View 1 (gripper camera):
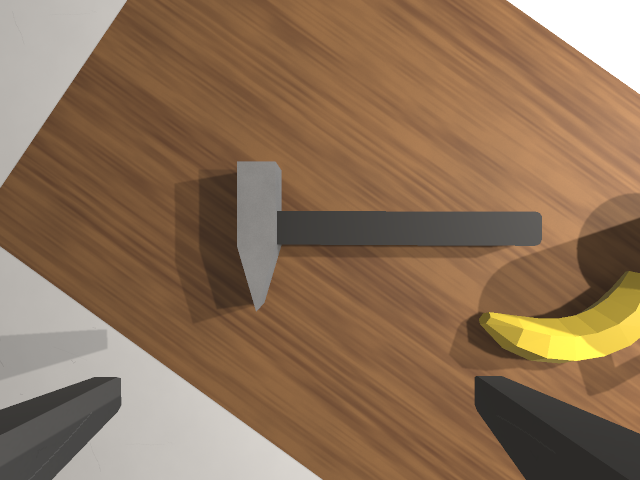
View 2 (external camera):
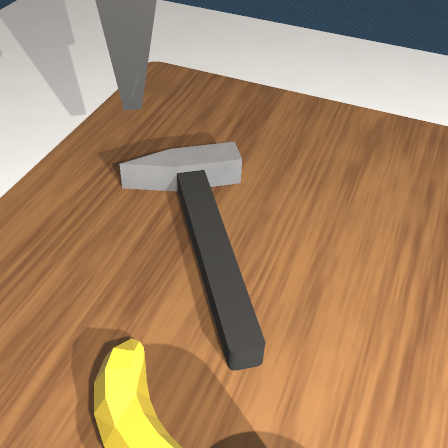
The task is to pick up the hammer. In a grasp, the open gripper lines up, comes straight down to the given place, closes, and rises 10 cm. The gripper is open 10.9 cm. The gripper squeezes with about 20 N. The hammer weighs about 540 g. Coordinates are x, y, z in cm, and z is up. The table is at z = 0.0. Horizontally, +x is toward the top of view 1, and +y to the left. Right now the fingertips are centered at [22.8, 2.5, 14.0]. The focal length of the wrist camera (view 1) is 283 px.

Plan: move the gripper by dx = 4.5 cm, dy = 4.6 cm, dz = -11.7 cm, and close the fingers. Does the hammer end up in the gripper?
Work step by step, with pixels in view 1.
Open fingertips: [175, 240] and [325, 238]
Their height above the table: 2.3 cm
Way in: clear.
The fingers overlap it by 0.4 cm from their tips.
Width at the pads: 2.7 cm
Once gripped, the pads press on it head-on.
Weight: about 540 g
Center of mass: [275, 223], 1.6 cm horizontally from the middle of where it's gripped
The pads can hold that.
Answer: Yes.
